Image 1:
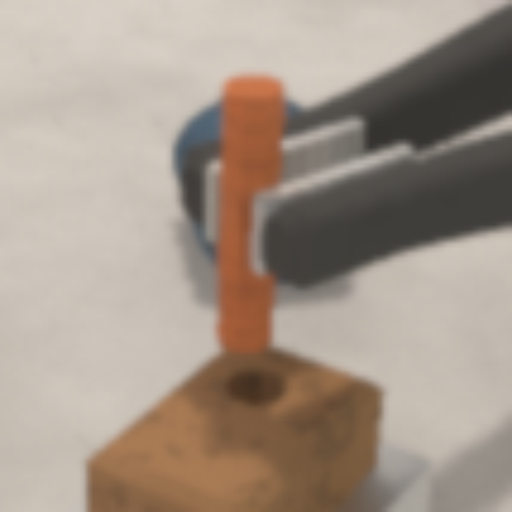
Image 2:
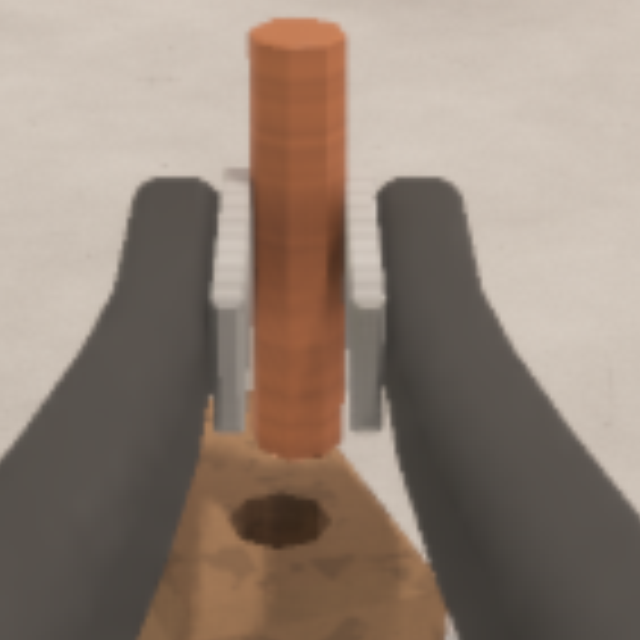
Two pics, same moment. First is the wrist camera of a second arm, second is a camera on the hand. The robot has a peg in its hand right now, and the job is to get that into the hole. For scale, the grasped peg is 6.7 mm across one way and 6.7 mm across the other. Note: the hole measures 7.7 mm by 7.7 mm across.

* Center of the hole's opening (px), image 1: [257, 386]
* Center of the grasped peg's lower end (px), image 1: [243, 339]
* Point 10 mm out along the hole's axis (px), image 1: [260, 318]
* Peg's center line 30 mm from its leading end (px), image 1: [253, 115]
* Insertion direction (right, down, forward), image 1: [0.00, 0.84, 0.55]
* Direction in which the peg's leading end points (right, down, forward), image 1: [0.00, 0.84, 0.55]
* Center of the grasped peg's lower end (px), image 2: [297, 439]
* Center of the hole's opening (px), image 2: [279, 520]
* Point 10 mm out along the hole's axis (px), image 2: [279, 410]
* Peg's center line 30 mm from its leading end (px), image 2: [297, 79]
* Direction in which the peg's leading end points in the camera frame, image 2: [0.00, 0.91, 0.41]
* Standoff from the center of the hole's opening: 6.6 mm
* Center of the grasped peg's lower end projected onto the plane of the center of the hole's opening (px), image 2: [297, 511]
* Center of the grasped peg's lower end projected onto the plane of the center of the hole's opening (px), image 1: [242, 384]

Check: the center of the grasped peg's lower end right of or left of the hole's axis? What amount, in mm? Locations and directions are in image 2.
Right, 1.4 mm

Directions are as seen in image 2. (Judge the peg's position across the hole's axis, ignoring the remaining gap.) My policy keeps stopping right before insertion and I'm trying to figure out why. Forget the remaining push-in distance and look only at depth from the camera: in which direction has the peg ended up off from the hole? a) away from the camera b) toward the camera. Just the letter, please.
a

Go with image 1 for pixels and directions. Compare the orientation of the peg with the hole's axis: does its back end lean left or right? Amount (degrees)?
0 degrees

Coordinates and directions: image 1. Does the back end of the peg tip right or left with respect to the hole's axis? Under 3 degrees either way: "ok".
ok
